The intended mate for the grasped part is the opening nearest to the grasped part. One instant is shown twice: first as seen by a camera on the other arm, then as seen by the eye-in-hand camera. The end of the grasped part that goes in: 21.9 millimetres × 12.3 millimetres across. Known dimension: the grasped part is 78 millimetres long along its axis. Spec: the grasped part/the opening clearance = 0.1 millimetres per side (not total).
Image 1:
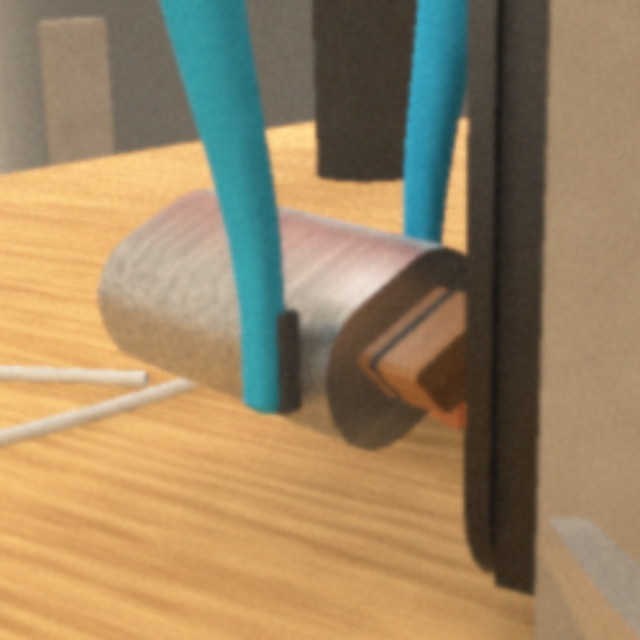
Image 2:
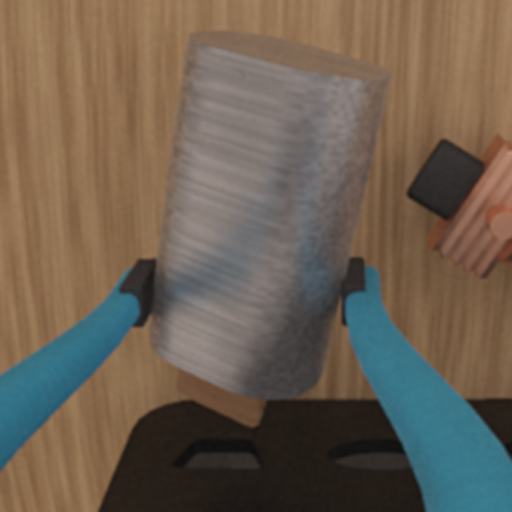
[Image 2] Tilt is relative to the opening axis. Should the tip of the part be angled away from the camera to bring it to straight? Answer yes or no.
no
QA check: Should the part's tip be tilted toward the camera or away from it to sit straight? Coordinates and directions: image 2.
The tip should be tilted 5° toward the camera.
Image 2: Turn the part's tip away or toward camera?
toward
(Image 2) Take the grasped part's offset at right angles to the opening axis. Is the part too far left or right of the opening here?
right
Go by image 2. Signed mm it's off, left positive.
-3 mm
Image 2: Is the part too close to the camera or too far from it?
Too close
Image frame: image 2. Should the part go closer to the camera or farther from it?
Farther
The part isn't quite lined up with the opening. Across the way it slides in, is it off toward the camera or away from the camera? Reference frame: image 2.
toward
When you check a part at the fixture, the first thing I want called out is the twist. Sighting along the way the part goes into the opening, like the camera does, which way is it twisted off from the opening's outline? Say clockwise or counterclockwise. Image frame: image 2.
clockwise
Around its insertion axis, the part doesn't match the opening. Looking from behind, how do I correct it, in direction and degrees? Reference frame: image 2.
Counter-clockwise by 25°
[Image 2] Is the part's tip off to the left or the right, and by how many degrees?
The left, 11°
